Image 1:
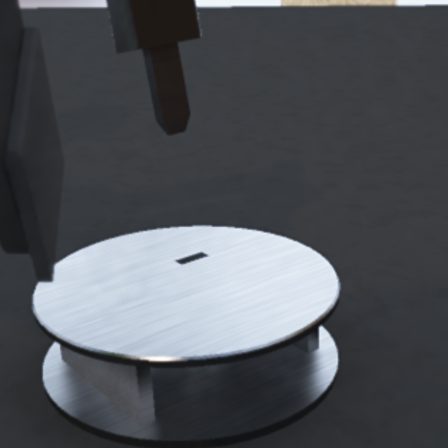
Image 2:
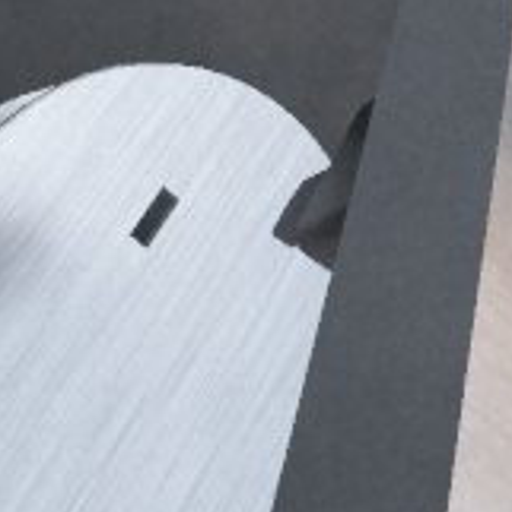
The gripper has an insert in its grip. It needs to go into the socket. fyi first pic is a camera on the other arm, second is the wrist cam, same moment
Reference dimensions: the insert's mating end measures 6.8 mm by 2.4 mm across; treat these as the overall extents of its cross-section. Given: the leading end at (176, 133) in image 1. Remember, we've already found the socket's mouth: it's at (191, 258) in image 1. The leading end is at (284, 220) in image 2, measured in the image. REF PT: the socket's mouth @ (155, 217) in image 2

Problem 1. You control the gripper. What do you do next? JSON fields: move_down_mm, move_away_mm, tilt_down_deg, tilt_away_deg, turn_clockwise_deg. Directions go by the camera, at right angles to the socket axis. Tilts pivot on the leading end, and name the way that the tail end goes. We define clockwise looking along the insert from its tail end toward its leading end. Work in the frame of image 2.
{"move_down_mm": -2.9, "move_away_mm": 1.2, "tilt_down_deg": 8, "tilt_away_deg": 9, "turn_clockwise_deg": 3}
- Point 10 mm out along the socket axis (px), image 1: (189, 214)
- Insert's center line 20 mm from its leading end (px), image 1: (157, 29)
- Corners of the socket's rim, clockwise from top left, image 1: (173, 260), (201, 251), (209, 255), (181, 264)
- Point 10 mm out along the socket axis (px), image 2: (199, 208)
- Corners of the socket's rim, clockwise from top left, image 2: (163, 185), (180, 200), (146, 249), (129, 234)
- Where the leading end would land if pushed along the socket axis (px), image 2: (149, 242)
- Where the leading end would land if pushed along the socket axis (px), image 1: (184, 263)
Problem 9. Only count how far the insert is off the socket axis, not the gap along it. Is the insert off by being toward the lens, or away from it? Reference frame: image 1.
Toward the lens, 3 mm.
